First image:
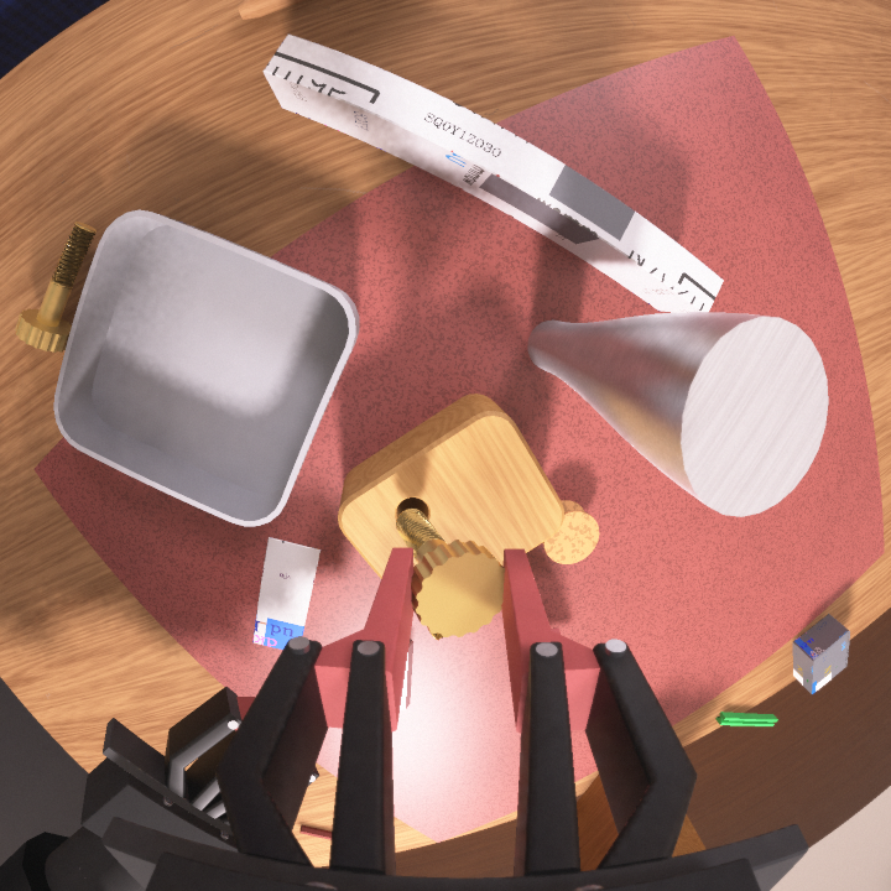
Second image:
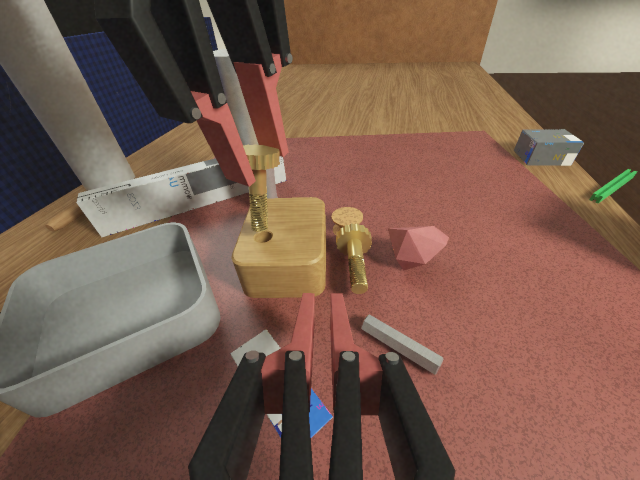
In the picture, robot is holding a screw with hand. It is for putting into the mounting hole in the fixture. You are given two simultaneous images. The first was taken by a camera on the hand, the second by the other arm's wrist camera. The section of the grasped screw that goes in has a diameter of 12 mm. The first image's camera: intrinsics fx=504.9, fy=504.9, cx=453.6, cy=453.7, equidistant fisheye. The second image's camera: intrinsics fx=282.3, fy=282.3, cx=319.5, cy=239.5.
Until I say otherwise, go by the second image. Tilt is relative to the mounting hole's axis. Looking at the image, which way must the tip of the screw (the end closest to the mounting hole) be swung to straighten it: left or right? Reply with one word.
right

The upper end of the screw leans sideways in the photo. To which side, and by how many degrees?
Right, 9°

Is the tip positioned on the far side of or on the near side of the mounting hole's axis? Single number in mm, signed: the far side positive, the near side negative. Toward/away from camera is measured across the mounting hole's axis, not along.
-1

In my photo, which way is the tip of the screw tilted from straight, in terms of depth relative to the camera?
Toward the camera

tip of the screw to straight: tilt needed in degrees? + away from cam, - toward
+9°
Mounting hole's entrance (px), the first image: (412, 513)
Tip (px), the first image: (410, 522)
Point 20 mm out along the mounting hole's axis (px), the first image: (416, 536)
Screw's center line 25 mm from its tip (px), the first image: (431, 551)
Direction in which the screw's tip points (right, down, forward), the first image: [-0.35, -0.28, 0.89]
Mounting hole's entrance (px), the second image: (263, 236)
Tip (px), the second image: (259, 228)
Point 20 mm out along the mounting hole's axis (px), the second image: (257, 214)
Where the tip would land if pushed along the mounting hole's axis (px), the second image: (261, 237)
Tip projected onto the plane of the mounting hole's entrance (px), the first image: (409, 513)

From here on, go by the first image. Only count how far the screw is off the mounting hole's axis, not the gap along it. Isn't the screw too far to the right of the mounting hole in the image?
No

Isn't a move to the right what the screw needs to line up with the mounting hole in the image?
Yes
